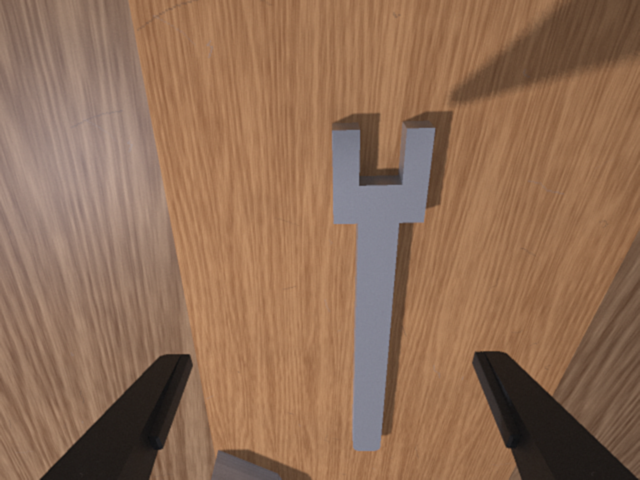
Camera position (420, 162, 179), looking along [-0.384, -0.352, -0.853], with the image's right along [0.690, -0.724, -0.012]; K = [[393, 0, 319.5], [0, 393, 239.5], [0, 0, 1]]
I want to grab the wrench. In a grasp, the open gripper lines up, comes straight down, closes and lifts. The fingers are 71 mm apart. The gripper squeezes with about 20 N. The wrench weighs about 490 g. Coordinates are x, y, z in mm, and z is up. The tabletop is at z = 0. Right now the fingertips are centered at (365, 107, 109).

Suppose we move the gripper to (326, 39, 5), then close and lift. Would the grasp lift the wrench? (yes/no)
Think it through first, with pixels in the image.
Open fingertips: (303, 309) and (426, 308)
Their height above the table: 5 mm
Way in: clear.
The fingers overlap it by 7 mm from their tips.
Width at the pads: 19 mm
Once gripped, the pads press on it head-on.
Weight: about 490 g
Center of mass: (372, 312), 2 mm horizontally from the middle of where it's gripped
The pads can hold that.
Answer: yes
